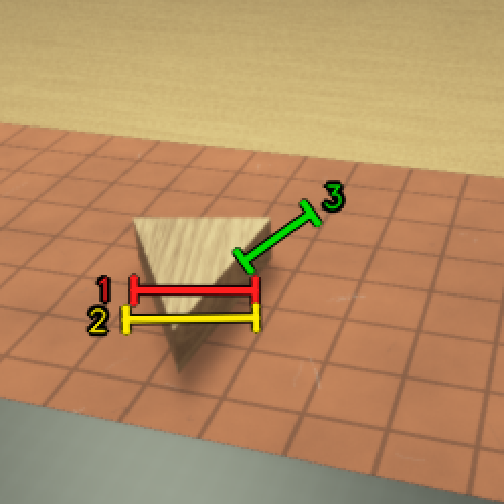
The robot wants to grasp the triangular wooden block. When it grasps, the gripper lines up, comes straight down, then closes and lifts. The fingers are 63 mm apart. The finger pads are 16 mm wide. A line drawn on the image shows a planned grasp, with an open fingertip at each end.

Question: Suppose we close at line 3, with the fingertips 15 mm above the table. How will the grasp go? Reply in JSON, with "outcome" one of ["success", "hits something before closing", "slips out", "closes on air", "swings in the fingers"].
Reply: {"outcome": "hits something before closing"}
